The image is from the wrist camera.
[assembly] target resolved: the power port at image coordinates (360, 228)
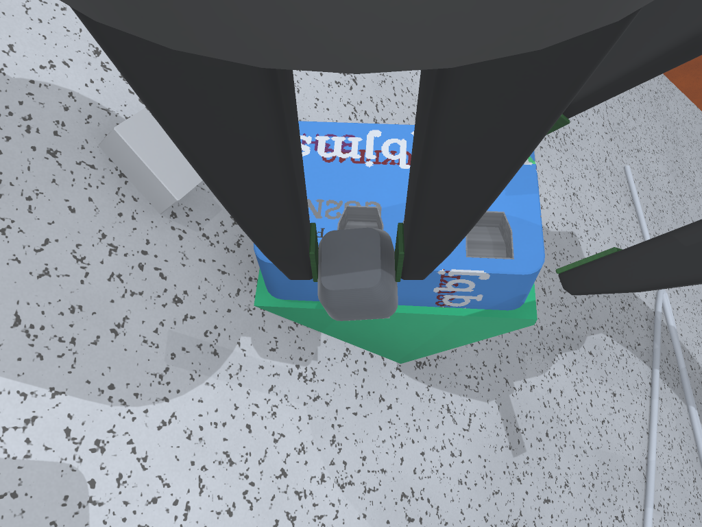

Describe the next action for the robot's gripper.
Tilt the held power plug's tail end 8° right and 6° to the far side, pivoting on its tip. Turn it 4° clockwise, as seen from its tail end. Shift the held power plug 1.3 mm left and 22.9 mm to the far side. Then slide it straight in.
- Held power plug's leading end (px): (366, 294)
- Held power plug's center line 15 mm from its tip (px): (357, 274)
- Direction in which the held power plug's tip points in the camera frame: [0.17, 0.39, 0.91]
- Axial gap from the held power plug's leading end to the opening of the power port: 2.9 mm
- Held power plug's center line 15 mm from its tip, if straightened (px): (366, 268)
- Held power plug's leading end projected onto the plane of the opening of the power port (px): (366, 298)
